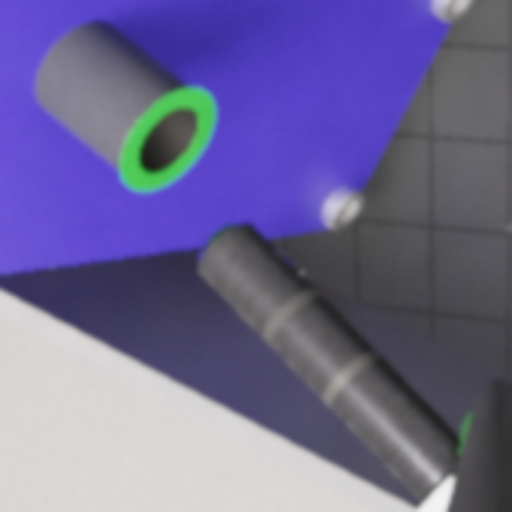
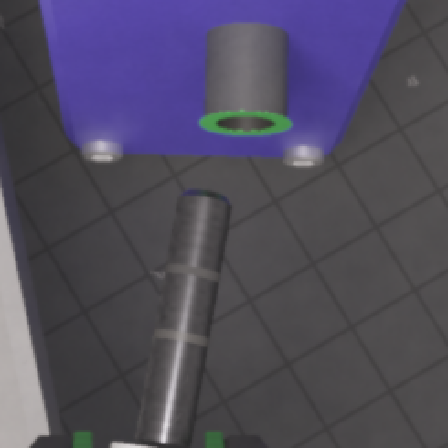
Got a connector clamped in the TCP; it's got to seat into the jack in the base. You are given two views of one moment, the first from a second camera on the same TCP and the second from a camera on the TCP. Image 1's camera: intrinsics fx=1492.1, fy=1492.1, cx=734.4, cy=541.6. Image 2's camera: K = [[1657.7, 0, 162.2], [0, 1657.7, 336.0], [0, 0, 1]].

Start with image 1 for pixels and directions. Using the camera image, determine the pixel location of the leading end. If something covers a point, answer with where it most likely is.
(219,240)
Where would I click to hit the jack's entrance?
(168,140)
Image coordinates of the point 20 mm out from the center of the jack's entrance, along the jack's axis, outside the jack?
(340,280)
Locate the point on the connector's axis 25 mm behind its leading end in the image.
(418,445)
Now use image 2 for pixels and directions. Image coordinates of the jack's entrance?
(245,123)
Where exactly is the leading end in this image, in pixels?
(206,193)
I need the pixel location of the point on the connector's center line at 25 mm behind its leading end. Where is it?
(169,408)
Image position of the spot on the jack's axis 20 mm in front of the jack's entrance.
(242,293)
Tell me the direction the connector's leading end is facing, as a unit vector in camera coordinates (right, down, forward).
[0.17, -0.98, 0.10]
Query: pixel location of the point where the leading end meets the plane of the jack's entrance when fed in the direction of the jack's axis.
(208,122)
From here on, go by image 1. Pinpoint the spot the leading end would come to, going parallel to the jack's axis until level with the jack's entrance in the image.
(148,182)
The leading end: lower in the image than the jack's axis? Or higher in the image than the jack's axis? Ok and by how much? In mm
lower, 4.0 mm
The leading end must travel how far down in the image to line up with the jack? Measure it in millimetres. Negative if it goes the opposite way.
-4.0
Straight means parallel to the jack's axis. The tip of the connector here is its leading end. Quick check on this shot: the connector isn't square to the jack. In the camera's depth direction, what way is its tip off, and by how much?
Toward the camera, 5.8°
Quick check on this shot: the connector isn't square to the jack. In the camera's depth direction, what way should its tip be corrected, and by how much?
Away from the camera, 5.8°
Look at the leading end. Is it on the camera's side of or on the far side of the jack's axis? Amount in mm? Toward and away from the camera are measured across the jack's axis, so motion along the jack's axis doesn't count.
far side, 1.8 mm
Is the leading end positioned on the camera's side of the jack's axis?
no
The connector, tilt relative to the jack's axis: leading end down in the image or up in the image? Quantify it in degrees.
up, 6.6°
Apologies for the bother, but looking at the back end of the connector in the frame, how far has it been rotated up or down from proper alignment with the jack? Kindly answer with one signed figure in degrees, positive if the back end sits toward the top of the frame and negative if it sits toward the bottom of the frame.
-6.6°
